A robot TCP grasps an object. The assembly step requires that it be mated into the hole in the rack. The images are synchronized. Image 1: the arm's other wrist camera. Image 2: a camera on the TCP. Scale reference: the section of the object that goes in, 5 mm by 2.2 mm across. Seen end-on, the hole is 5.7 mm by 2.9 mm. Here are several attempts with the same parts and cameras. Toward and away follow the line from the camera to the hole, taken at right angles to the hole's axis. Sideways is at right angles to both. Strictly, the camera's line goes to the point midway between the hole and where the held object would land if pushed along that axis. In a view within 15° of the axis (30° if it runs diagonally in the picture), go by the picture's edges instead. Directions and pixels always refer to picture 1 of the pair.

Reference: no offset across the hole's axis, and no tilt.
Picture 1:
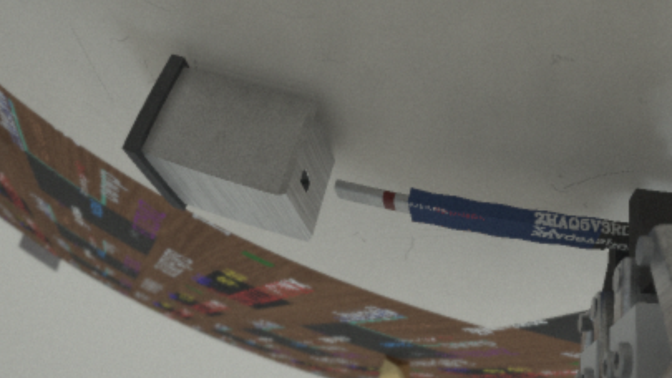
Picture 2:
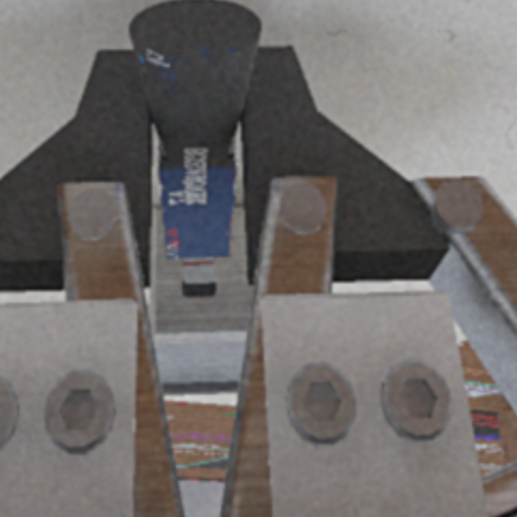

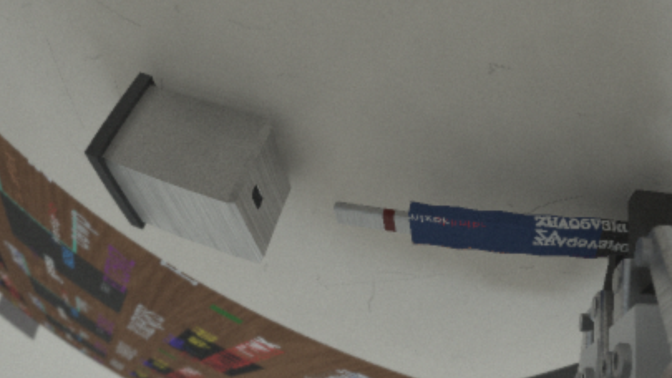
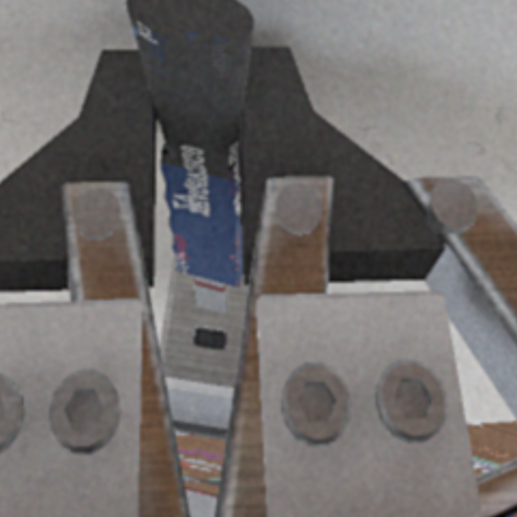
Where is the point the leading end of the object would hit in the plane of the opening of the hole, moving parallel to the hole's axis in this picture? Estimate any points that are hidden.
(260, 191)

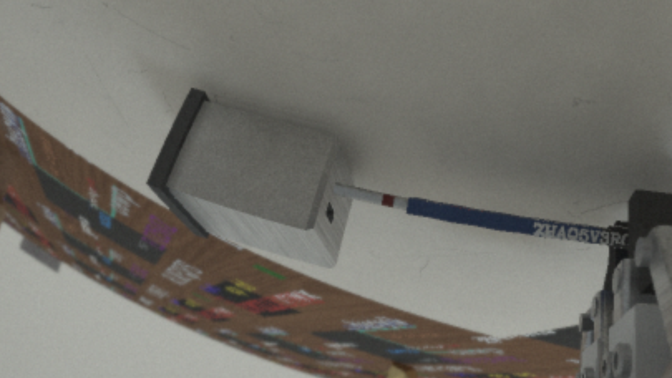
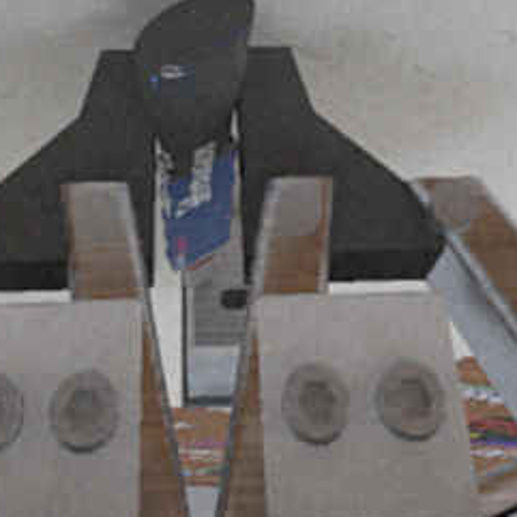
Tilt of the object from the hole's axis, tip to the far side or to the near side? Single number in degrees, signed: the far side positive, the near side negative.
0.0
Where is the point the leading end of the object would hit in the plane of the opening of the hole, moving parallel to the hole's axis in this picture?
(327, 186)

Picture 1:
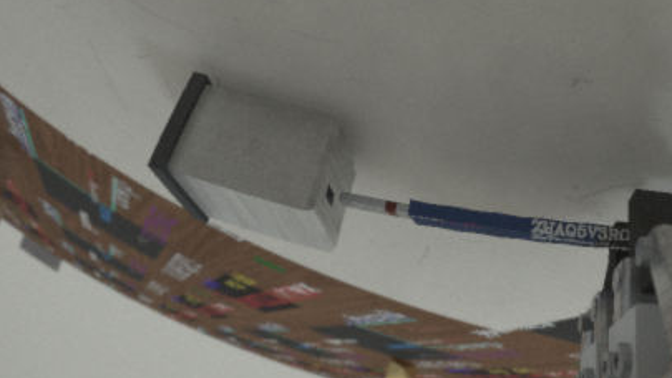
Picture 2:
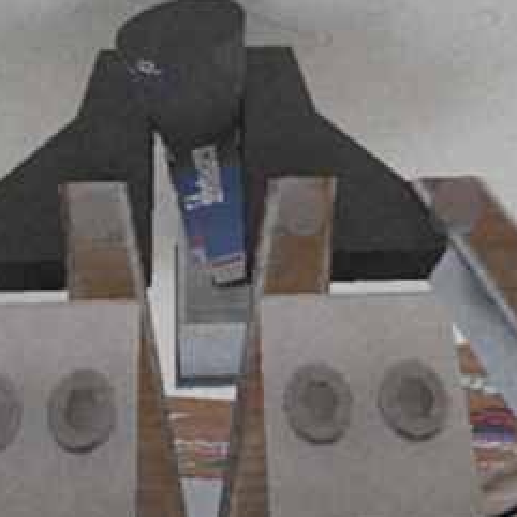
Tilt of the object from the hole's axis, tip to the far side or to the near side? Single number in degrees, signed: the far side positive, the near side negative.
4.0
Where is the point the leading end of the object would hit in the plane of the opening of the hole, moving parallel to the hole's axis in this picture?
(330, 195)
